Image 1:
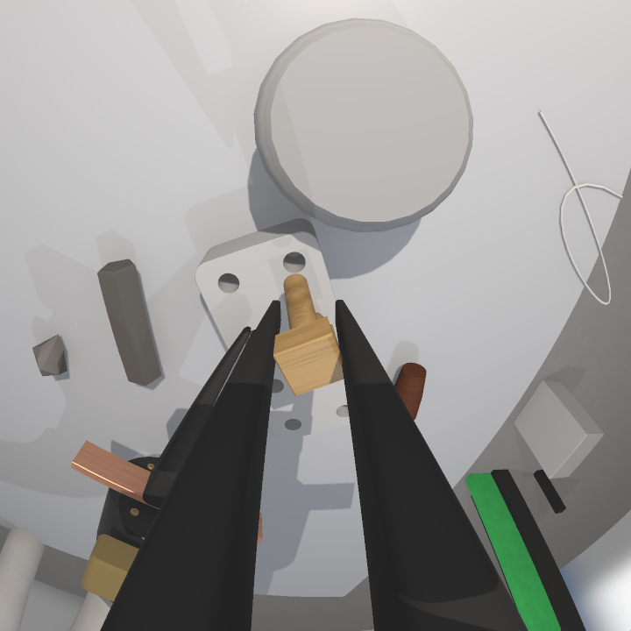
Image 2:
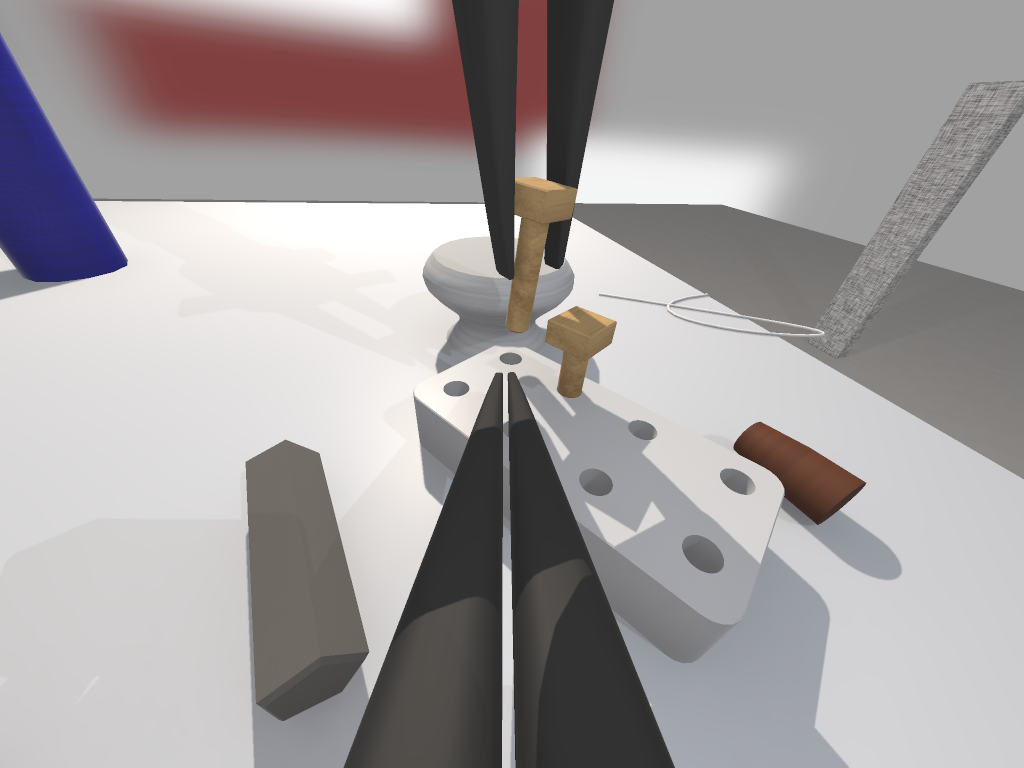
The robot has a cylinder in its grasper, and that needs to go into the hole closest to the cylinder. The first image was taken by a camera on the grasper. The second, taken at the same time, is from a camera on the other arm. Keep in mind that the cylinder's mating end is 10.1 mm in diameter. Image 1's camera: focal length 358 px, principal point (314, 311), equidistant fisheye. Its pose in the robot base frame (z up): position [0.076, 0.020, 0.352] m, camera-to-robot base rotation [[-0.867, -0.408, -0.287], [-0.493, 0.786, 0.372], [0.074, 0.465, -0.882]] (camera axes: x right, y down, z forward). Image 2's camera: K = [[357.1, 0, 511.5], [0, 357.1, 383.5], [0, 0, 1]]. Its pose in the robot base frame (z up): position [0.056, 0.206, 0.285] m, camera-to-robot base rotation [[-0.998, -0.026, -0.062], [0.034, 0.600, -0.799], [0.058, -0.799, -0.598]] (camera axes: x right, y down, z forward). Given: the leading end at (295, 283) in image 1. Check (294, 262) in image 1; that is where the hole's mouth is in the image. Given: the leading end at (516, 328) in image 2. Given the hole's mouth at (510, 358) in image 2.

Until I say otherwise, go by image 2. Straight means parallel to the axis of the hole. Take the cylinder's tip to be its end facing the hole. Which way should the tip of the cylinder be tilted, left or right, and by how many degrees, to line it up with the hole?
Right, 5 degrees
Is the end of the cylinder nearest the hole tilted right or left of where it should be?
left
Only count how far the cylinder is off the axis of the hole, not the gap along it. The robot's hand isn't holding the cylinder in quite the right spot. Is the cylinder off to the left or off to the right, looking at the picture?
It's off to the right.
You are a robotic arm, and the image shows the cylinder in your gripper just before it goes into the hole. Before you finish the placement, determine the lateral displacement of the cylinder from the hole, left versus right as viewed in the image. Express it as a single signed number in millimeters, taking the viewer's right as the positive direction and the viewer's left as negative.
+1.6 mm
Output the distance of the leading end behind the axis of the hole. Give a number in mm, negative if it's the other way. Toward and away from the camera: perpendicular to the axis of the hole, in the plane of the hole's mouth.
-2.6
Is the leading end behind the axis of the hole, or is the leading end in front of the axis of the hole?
In front
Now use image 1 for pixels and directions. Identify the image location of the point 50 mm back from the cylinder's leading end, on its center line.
(310, 356)
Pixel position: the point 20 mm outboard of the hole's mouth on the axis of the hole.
(295, 279)
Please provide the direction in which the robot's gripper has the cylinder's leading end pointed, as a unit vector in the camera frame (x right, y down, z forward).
[-0.14, -0.51, 0.85]
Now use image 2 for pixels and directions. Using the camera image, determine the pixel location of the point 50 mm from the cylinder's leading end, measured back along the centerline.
(538, 200)
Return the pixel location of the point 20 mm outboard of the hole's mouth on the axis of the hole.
(513, 319)
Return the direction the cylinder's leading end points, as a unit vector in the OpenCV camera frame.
[-0.14, 0.78, 0.61]
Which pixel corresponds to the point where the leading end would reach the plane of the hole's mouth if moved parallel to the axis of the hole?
(514, 361)
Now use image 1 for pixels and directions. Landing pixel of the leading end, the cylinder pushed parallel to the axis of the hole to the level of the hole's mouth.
(294, 268)
